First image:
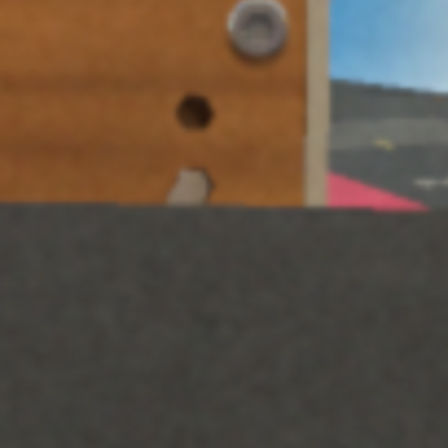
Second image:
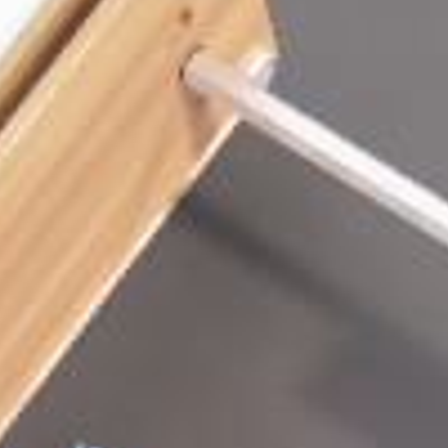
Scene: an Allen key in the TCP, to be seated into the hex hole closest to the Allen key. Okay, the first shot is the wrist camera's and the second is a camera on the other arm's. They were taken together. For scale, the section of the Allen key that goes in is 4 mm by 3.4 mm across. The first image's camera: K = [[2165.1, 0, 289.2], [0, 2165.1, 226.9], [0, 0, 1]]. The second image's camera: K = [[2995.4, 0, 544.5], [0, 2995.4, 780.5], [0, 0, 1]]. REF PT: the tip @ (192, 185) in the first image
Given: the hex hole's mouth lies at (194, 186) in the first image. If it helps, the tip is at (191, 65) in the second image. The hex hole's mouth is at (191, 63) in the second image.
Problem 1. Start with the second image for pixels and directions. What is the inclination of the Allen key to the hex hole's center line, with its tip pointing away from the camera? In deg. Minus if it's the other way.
3

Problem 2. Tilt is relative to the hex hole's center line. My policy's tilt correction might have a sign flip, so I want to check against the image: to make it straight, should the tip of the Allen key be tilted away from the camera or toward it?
The tip should be tilted toward the camera.

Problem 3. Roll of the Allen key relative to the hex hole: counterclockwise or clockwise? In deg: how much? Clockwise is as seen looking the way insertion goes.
Unclear from this view: probably between 27° clockwise and 3° counterclockwise. A closer look or another angle would help.

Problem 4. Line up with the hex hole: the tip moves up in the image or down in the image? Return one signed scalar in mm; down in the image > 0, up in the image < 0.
-0.2
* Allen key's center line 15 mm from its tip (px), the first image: (185, 201)
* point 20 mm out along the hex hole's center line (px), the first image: (185, 218)
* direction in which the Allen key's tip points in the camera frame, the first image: [0.00, -0.14, 0.99]
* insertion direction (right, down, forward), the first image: [0.00, -0.19, 0.98]
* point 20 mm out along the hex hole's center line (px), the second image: (345, 161)
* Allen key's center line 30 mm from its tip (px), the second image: (422, 207)
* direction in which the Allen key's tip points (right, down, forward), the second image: [-0.82, -0.54, 0.18]
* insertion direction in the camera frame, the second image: [-0.83, -0.55, 0.13]
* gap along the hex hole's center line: 0.2 mm
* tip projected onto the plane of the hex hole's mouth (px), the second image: (189, 64)
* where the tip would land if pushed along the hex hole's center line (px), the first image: (192, 184)
